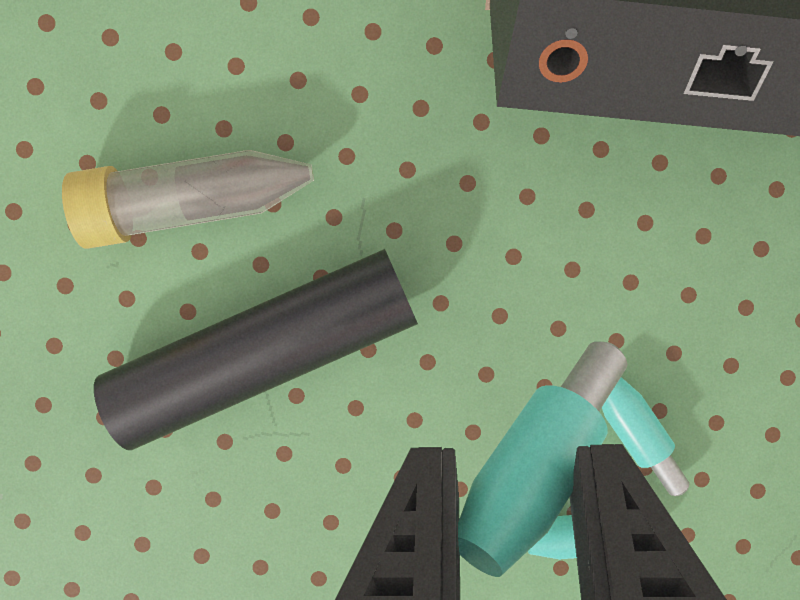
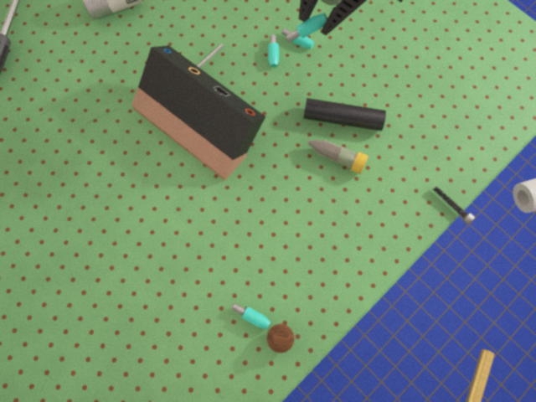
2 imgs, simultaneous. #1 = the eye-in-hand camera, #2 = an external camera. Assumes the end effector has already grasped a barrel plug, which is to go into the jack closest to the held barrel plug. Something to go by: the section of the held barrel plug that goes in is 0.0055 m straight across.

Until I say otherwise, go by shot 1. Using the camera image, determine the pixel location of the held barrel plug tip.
x=609, y=352

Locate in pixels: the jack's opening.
x=563, y=61

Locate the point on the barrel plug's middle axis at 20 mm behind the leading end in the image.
x=533, y=470

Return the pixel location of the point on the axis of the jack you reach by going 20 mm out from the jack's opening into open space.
x=575, y=129

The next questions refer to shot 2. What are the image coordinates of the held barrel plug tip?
x=287, y=39

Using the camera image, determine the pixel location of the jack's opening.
x=250, y=112

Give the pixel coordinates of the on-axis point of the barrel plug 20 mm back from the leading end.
x=310, y=25

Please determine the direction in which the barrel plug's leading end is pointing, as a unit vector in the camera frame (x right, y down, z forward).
[-0.83, 0.31, 0.47]

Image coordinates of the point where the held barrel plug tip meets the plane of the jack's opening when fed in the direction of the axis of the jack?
x=251, y=111

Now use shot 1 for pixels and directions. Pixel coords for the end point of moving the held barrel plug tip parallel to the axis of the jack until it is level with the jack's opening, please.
x=561, y=68

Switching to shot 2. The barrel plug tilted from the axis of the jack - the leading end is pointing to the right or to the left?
left

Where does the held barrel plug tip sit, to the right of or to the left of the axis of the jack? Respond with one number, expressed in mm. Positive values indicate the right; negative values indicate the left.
0.5

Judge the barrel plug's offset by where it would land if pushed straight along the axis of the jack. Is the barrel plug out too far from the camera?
Yes

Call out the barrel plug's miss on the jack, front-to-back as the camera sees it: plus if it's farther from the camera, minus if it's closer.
+1.4 mm

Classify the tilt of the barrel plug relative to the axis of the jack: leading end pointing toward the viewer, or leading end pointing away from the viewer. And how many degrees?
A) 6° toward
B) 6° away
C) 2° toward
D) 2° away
B

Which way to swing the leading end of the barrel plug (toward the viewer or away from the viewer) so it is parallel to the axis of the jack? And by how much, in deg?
6° toward

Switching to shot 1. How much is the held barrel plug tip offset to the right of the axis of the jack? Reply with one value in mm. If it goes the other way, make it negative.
-0.5

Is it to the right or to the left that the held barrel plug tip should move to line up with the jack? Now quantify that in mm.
0.5 mm right
